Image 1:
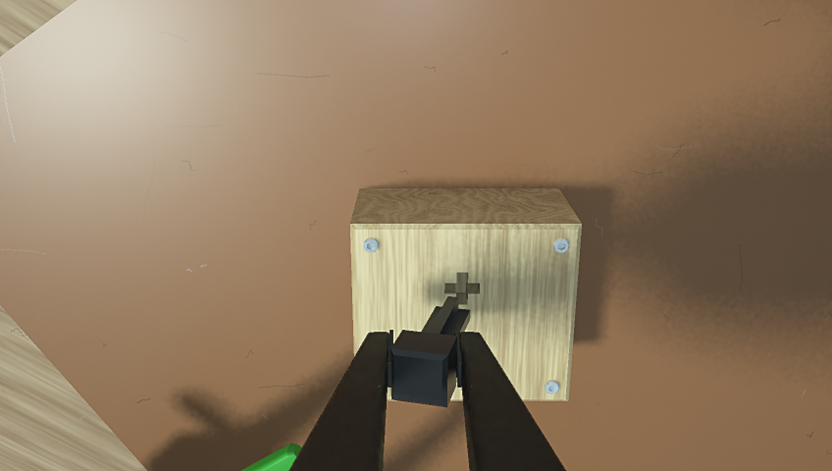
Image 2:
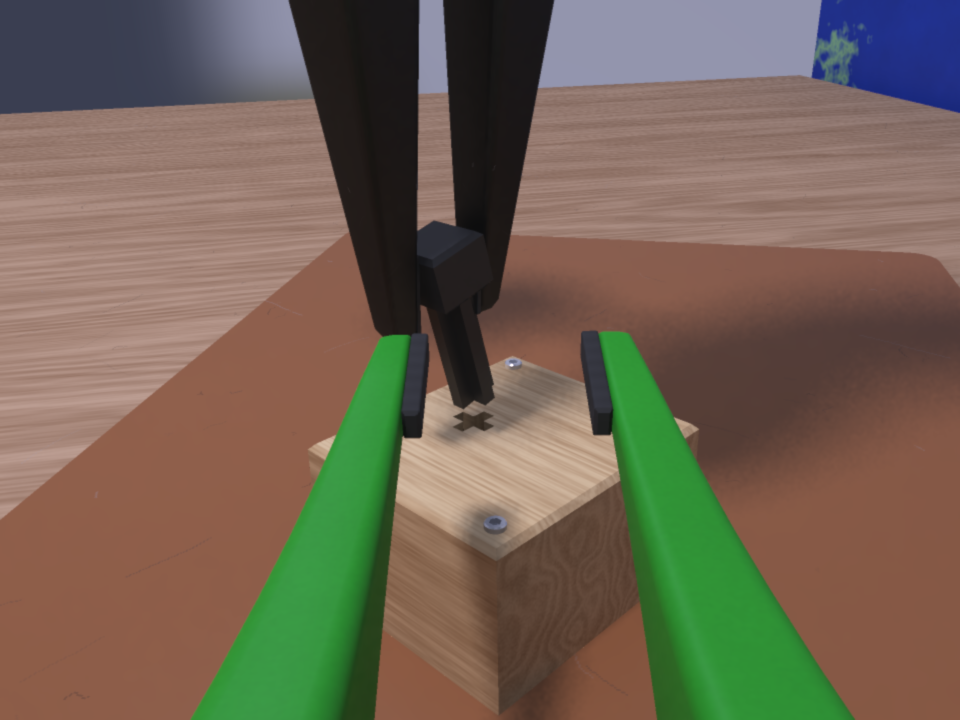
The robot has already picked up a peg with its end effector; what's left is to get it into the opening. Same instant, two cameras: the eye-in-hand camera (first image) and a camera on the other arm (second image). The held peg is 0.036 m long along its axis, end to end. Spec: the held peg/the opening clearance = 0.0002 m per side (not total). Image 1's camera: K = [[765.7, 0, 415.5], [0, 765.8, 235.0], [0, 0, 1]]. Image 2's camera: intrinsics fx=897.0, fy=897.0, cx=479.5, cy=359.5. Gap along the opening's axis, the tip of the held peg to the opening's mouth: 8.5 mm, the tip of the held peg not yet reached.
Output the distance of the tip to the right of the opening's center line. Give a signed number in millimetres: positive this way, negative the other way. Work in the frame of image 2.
+0.3

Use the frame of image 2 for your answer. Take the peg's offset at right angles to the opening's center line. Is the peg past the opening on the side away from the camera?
No

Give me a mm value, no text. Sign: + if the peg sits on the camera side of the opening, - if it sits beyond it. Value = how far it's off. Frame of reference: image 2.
4.3

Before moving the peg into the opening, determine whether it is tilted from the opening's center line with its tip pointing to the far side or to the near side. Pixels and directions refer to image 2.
Far side

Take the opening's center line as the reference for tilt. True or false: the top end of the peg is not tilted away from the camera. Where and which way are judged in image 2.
True

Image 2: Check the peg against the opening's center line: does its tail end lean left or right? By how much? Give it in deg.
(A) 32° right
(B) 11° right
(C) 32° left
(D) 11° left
D

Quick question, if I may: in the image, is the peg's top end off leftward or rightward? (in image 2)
It is off 11° leftward.
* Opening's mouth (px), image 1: (462, 288)
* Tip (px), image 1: (453, 312)
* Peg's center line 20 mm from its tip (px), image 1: (435, 346)
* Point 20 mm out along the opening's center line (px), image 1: (466, 320)
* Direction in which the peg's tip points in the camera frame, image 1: [0.26, -0.31, 0.91]
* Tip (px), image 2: (474, 394)
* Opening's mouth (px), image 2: (473, 421)
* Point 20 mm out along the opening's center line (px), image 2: (471, 334)
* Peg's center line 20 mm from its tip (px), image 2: (452, 313)
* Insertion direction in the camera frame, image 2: [0.02, 0.91, 0.42]
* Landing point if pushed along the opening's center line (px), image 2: (474, 431)
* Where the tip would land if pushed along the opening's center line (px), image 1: (451, 299)

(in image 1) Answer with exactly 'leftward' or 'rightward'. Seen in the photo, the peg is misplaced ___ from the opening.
leftward

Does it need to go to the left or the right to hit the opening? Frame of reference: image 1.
right
